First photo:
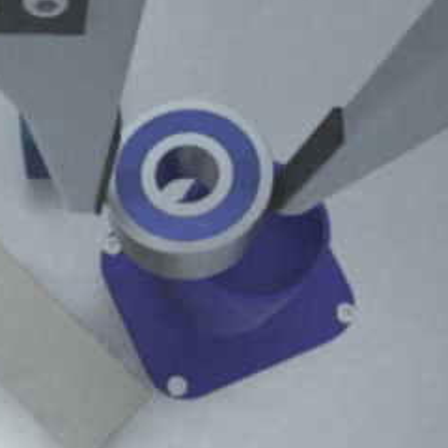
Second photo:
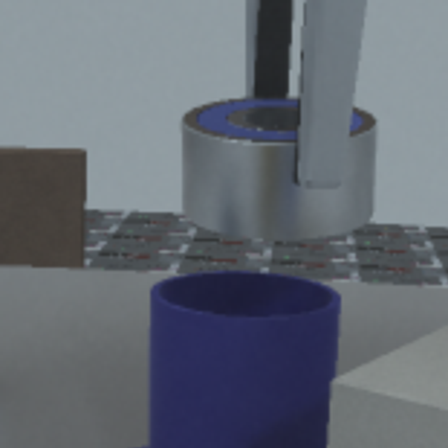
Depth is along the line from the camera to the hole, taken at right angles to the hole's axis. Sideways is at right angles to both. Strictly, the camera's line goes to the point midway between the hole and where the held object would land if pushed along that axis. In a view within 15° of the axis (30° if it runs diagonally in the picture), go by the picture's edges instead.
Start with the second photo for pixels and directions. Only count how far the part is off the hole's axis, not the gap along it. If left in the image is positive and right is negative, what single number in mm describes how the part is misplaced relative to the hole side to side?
-5.3 mm

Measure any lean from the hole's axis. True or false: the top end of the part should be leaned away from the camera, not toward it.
True

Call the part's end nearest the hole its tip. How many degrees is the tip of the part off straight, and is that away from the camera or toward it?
8°, away from the camera

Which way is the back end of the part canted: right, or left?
It's canted left.

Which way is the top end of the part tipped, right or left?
It's tipped left.

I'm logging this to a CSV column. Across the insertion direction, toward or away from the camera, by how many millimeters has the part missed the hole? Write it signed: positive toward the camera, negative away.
18.5

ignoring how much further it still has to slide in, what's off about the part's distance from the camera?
it's too close
